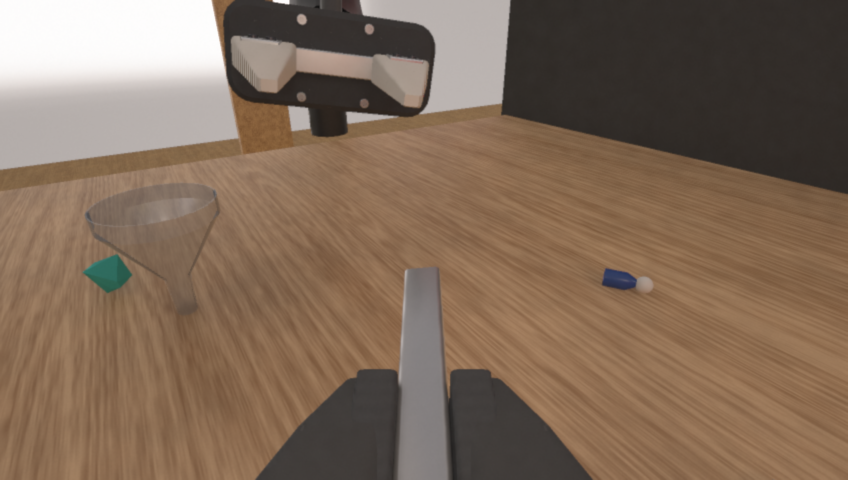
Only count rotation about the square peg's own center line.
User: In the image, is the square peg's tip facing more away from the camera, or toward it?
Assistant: Away

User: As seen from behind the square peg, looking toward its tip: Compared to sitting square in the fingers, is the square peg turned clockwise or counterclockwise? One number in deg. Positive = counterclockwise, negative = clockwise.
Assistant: 6
